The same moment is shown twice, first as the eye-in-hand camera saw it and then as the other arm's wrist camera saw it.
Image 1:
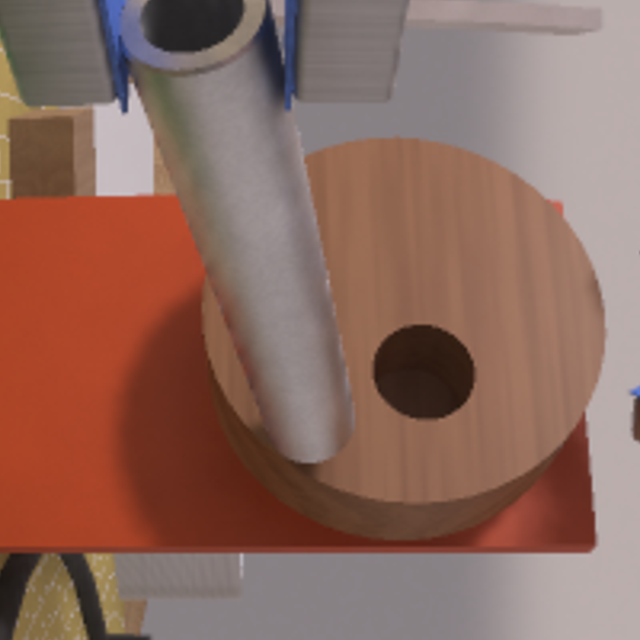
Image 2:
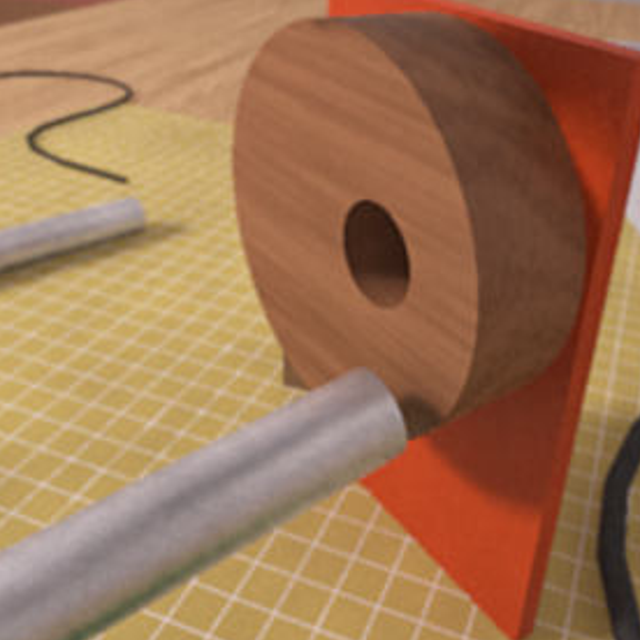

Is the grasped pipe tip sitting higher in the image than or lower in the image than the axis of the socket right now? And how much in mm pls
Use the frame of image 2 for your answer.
24.1 mm lower
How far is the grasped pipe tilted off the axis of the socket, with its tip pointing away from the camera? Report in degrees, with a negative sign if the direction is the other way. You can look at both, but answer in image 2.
-7
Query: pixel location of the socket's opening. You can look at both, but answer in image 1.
[424, 371]
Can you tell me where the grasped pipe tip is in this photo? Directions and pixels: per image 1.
[310, 420]
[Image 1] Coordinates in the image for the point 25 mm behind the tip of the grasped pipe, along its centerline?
[292, 357]
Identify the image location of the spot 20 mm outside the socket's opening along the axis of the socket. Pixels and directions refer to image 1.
[438, 323]
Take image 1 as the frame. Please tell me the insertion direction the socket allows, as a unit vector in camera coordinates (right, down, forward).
[0.00, 0.29, 0.96]
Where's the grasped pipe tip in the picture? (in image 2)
[378, 410]
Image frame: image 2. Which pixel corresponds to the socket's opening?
[374, 255]
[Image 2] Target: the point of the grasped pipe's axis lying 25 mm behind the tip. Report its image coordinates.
[238, 488]
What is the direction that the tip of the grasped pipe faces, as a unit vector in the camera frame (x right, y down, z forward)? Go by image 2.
[0.80, -0.34, 0.49]
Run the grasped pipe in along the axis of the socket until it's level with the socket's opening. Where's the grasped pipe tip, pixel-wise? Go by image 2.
[411, 396]
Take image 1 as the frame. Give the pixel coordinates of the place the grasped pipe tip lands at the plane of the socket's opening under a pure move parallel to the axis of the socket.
[309, 434]
